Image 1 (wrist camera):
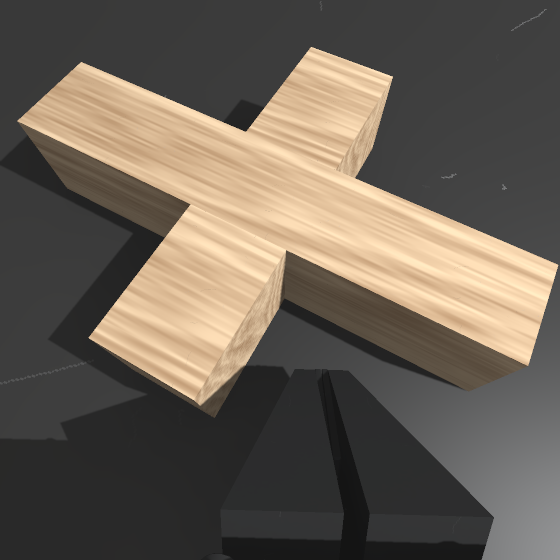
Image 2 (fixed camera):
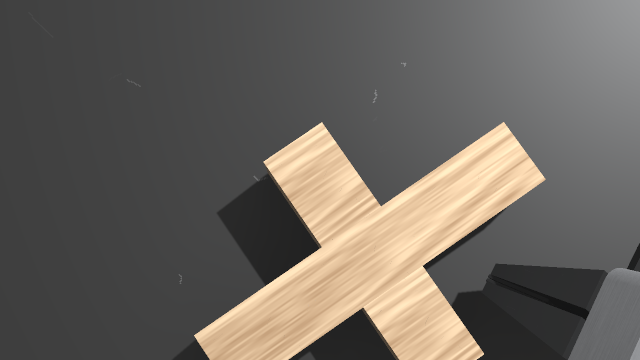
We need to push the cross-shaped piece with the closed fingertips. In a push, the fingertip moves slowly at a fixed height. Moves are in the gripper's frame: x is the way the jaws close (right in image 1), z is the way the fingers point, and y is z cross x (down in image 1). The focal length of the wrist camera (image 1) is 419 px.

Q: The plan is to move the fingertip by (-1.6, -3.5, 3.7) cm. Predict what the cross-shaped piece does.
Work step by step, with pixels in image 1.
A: The push goes from (319, 397) to (266, 227).
In image 1, it goes mostly up.
The center of mass is at (266, 219). Projected to the push's height, it's at (266, 224).
The push's line passes through the center of mass.
Pushing up, through the center of mass, slides it with almost no turn.
Answer: It slides along with almost no turn.
